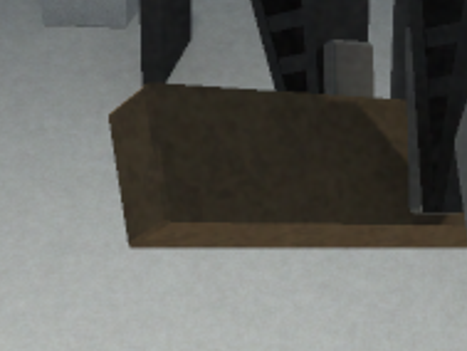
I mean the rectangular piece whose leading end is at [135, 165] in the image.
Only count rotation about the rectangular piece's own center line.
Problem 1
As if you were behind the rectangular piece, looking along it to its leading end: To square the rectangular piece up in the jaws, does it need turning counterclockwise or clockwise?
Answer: Counterclockwise
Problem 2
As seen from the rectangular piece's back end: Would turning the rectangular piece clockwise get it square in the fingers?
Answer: No
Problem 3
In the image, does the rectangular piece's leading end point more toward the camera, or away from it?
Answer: Toward
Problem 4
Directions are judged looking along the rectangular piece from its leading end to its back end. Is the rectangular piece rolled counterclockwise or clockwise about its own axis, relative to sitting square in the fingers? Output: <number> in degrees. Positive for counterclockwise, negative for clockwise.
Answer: 17
